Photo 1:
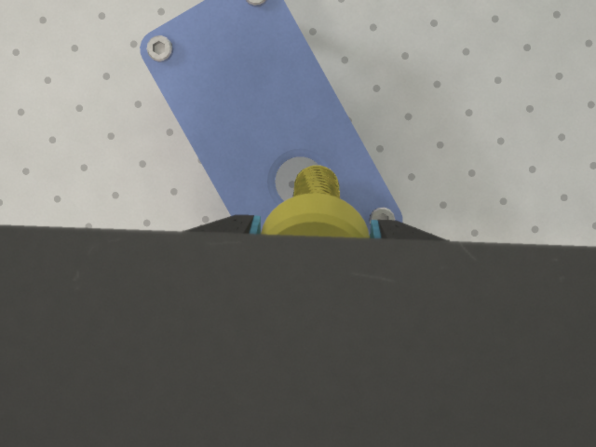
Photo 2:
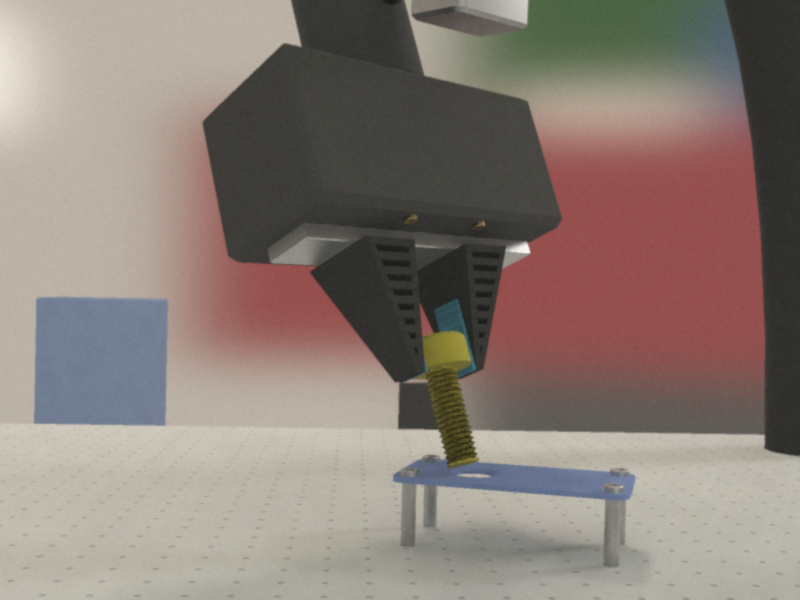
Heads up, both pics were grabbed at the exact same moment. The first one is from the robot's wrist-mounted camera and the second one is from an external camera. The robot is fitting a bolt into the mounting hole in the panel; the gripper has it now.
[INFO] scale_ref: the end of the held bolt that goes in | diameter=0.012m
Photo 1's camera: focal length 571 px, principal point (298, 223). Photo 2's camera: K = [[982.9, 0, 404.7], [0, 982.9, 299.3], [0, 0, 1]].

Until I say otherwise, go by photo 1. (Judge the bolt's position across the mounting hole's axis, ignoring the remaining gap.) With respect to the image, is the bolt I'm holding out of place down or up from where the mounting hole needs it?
down

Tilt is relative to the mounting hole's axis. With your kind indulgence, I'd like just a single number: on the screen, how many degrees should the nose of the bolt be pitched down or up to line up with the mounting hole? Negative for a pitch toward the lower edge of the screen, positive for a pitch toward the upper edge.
-22°

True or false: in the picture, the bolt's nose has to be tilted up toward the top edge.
False

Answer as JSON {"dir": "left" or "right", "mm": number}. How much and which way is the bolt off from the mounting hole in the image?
{"dir": "right", "mm": 4.5}
